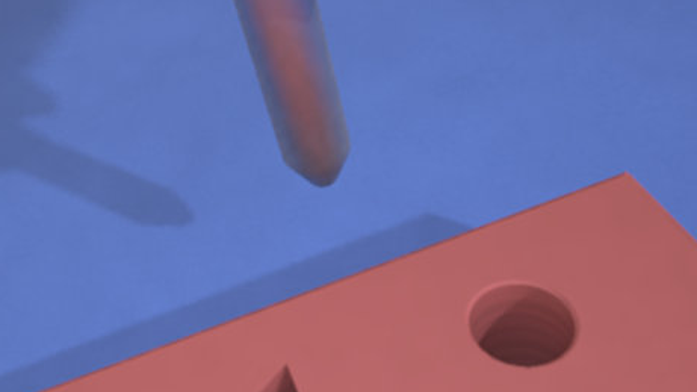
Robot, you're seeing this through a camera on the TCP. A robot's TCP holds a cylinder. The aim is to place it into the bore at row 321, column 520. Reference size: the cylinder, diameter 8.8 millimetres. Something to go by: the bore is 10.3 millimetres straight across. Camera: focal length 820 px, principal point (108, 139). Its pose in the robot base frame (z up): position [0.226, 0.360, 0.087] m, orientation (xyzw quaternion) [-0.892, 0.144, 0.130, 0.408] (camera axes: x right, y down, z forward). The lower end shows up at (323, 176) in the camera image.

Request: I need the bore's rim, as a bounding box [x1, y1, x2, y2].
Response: [468, 282, 574, 364]
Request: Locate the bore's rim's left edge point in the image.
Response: (469, 326)
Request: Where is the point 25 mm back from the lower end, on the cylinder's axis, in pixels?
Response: (282, 26)
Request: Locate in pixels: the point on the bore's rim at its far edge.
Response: (509, 282)
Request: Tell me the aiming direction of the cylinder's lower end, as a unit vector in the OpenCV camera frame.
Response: [0.35, 0.71, 0.61]
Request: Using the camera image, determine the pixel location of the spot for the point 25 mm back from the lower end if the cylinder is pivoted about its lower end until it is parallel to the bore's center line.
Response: (283, 31)
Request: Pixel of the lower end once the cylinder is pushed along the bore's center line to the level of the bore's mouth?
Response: (327, 189)
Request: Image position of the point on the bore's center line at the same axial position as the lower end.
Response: (519, 308)
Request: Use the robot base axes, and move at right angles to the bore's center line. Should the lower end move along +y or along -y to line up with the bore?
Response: -y
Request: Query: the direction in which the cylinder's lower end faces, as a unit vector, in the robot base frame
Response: [-0.01, -0.04, -1.00]
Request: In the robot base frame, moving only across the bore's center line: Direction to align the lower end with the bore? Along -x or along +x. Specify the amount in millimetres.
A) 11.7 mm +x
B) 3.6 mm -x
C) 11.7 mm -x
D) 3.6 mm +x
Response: A
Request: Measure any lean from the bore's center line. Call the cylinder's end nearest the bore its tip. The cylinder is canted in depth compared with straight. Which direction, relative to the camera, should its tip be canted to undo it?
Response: Away from the camera
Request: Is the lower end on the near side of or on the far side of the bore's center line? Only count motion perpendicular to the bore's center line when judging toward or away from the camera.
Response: Far side
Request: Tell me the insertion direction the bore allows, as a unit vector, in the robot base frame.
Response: [0.00, 0.00, -1.00]
